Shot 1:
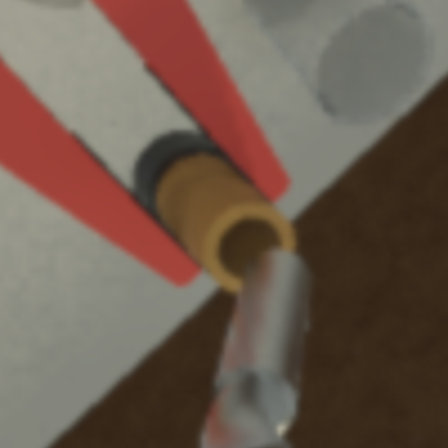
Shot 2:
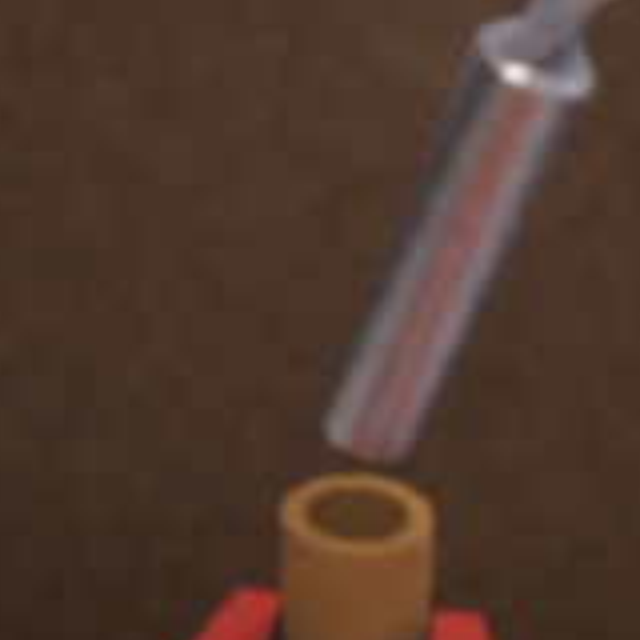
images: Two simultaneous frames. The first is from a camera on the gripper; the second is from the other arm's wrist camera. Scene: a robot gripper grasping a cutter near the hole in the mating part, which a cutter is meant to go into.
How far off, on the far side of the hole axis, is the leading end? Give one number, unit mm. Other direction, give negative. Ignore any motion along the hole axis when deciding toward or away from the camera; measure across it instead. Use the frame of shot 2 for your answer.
2.9
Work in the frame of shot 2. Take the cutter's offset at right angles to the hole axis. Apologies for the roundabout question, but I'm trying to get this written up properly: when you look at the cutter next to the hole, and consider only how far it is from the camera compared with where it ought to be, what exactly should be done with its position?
Move it closer to the camera
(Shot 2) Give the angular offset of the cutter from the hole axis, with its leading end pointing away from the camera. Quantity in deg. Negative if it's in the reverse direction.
18
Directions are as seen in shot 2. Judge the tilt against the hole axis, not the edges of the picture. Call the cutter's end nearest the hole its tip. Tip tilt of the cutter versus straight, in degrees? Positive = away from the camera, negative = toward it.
+18°
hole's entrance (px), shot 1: (249, 248)
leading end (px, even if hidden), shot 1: (277, 279)
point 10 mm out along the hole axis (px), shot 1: (269, 268)
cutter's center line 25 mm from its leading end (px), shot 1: (267, 335)
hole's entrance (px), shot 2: (357, 513)
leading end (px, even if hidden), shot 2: (365, 427)
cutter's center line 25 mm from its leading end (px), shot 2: (441, 262)
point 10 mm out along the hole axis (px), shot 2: (360, 434)
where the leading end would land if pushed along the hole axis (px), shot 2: (362, 499)
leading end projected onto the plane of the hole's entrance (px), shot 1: (259, 260)
